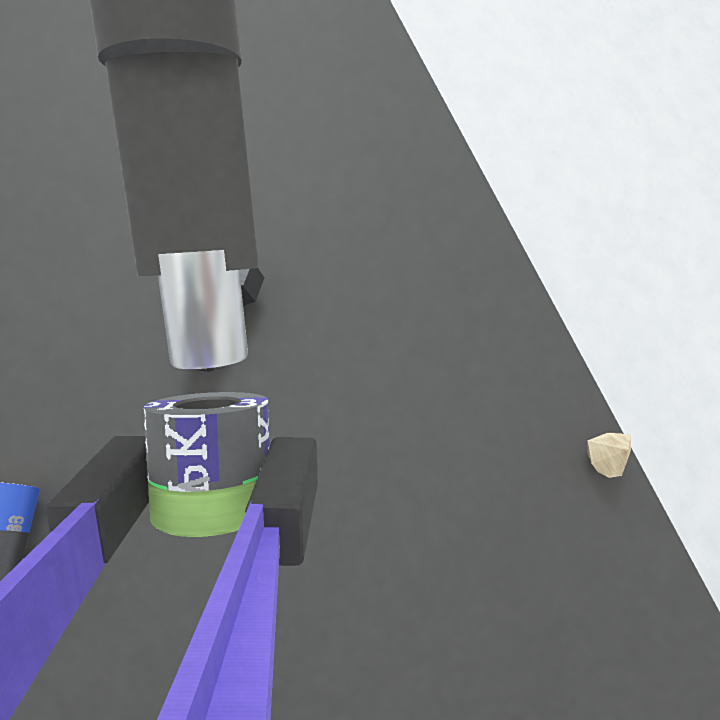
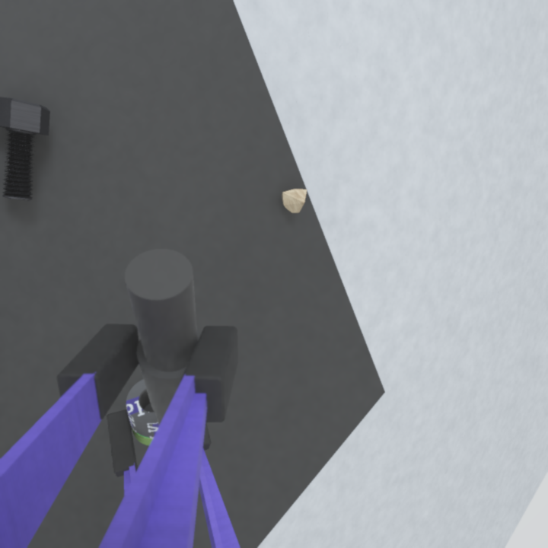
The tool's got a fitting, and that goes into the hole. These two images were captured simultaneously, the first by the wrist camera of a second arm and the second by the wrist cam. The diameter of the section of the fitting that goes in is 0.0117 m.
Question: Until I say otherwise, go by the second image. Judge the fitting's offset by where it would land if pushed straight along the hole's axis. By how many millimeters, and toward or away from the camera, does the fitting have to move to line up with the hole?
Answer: 27.7 mm away from the camera.
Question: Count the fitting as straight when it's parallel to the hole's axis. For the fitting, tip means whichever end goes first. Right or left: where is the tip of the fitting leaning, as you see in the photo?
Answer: right
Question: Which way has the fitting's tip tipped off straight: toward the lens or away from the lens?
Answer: Away from the lens, by 6°.
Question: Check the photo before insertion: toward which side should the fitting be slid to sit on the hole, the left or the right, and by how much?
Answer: The left, 11.7 mm
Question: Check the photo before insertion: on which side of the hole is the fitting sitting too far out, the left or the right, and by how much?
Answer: The right, 11.7 mm
